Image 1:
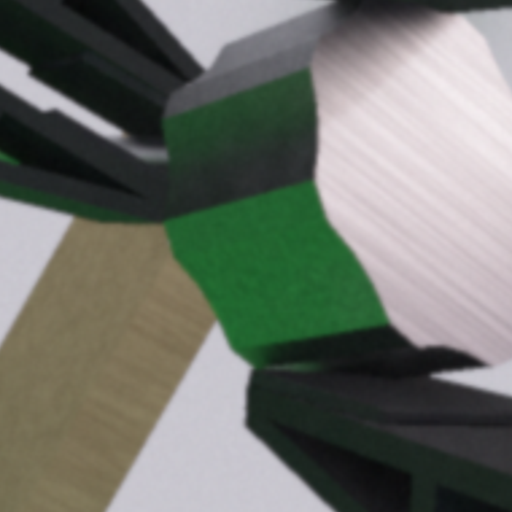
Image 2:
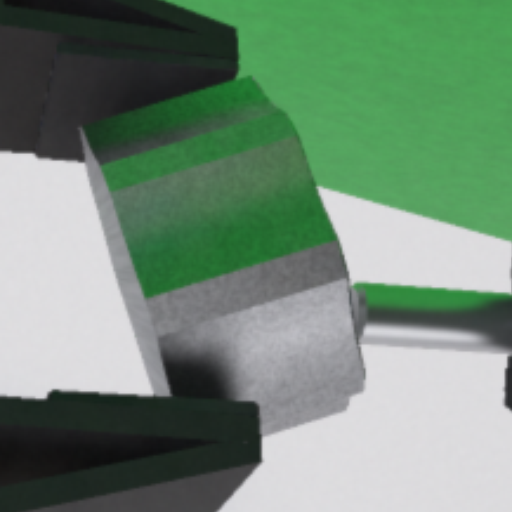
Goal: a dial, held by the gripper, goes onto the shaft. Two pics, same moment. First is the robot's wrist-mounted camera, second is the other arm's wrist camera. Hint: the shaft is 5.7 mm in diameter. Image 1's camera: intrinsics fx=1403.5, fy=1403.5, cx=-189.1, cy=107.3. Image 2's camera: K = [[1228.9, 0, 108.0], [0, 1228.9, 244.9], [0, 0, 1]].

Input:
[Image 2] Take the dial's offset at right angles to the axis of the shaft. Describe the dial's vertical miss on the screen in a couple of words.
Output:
Too far up

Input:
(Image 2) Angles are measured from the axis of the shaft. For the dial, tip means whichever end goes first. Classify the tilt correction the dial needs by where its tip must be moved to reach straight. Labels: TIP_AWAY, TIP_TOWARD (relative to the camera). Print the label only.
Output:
TIP_AWAY

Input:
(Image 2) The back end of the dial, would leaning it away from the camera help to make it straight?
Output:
No

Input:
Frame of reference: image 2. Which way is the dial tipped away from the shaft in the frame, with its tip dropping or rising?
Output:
rising

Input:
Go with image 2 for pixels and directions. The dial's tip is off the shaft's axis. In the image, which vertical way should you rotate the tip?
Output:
Down

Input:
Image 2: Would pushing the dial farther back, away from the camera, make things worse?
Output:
No

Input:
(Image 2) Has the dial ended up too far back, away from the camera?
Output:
No
